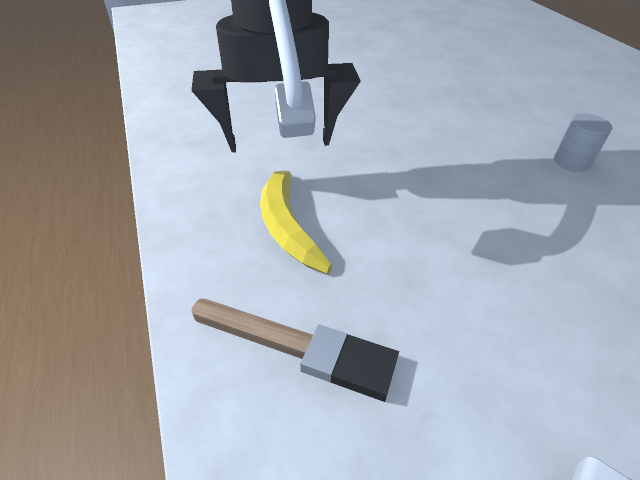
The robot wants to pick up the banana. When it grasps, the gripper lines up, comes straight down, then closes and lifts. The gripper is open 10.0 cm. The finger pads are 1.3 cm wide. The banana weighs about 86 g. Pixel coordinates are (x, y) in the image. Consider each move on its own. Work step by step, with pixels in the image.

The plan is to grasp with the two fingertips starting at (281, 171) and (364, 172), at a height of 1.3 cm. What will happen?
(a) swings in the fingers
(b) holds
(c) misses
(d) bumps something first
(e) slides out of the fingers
Way in: a finger hits the banana at (279, 171).
Answer: d

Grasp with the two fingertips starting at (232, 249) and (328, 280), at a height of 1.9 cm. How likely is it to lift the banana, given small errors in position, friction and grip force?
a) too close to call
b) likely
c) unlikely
Way in: clear.
Between the pads: nothing. They close 1.4 cm to the side of it.
Answer: c
